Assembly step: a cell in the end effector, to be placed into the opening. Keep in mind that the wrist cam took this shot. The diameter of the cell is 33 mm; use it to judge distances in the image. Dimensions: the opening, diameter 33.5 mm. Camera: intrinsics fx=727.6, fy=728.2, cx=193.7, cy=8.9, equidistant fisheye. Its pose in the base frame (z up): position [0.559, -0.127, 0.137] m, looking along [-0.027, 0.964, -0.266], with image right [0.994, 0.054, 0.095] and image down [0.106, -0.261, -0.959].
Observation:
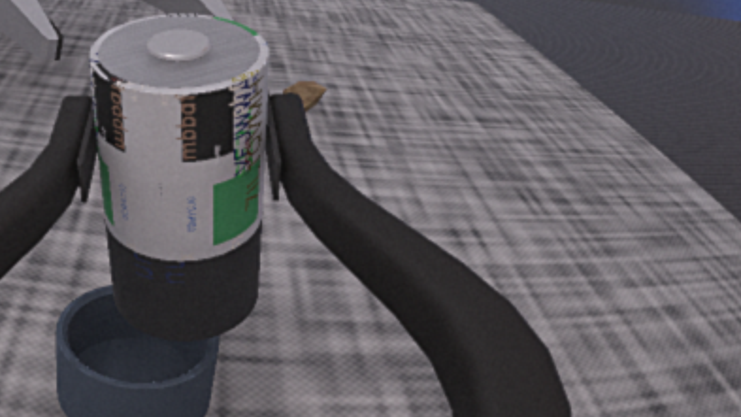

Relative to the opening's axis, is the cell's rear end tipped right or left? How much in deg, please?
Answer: Left, 6°
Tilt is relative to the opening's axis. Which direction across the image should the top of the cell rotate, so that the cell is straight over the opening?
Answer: Right
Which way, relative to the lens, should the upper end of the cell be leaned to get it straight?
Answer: Away from the lens
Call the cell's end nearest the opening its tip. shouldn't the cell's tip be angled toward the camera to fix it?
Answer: yes
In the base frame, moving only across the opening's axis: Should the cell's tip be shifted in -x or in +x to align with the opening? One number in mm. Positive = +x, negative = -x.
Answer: -10
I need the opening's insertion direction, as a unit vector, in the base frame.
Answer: [0.00, 0.00, -1.00]
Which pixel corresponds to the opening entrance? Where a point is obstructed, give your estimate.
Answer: [138, 330]
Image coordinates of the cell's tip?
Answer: [185, 289]
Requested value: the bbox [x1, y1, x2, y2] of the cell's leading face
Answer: [113, 242, 258, 342]
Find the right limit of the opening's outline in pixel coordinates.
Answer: [208, 337]
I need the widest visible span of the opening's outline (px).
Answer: 142 px
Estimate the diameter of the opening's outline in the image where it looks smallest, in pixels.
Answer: 90 px
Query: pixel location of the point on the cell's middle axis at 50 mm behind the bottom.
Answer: [180, 100]
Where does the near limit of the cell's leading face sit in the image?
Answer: [183, 342]
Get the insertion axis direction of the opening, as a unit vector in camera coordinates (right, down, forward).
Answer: [-0.10, 0.96, 0.27]
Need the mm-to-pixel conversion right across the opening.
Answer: 4.2
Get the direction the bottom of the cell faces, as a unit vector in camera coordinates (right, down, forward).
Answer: [0.01, 0.92, 0.39]
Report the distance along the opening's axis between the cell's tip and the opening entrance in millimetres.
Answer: 14 mm
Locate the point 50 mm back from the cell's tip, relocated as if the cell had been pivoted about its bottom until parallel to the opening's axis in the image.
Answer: [208, 87]
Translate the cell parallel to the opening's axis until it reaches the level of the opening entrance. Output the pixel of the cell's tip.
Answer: [180, 333]
